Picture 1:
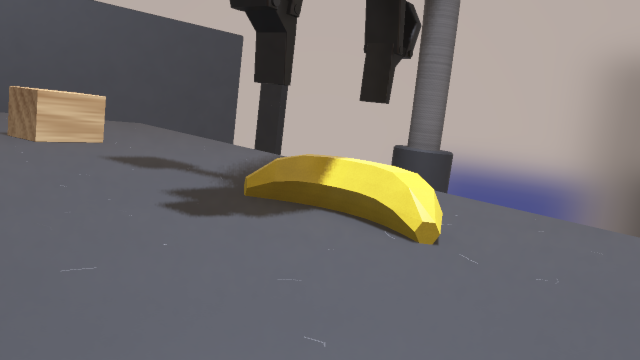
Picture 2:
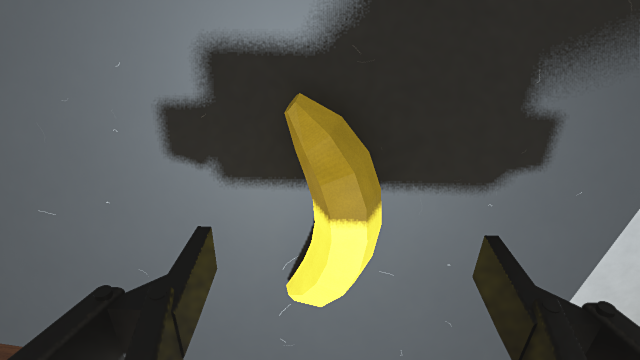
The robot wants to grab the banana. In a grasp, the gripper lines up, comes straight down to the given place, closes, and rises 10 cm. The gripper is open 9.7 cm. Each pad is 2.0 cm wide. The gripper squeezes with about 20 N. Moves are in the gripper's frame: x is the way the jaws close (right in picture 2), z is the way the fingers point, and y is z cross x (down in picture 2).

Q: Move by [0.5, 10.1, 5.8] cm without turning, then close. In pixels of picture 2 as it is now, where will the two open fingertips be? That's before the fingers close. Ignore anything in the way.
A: [264, 315] and [418, 320]

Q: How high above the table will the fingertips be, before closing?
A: 0.7 cm

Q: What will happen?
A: The fingers miss it, and close on air.

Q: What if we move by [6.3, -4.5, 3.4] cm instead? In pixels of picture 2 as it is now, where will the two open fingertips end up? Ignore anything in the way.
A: [387, 105] and [638, 112]

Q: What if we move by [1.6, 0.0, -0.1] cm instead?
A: [258, 251] and [523, 259]

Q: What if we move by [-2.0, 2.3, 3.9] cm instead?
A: [198, 233] and [398, 239]

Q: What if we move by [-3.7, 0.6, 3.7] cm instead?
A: [156, 204] and [367, 211]

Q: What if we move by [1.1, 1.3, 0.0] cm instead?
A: [246, 276] and [498, 284]

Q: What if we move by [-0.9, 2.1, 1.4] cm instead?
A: [206, 266] and [433, 273]
